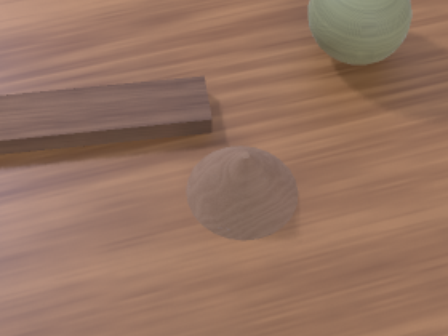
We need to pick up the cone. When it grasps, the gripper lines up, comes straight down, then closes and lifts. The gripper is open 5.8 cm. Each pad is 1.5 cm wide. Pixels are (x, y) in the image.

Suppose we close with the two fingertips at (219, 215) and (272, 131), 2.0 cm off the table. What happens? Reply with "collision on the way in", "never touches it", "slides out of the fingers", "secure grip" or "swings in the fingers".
slides out of the fingers
